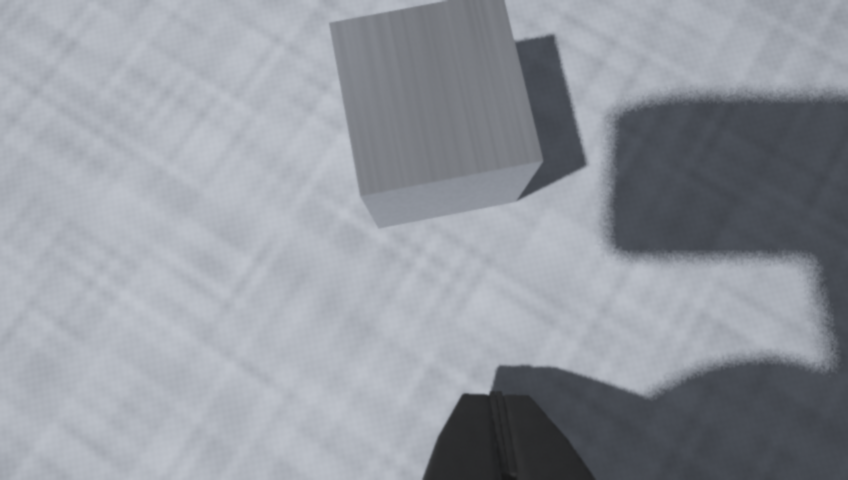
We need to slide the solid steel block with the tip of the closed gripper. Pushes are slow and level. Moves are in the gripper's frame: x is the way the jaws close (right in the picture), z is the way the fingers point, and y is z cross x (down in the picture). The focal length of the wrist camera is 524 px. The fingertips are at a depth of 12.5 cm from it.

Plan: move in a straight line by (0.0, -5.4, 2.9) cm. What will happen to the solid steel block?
It slides, and turns counterclockwise by about 15° (seen from above).

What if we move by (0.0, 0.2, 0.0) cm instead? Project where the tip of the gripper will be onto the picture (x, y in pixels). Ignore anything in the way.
(492, 427)
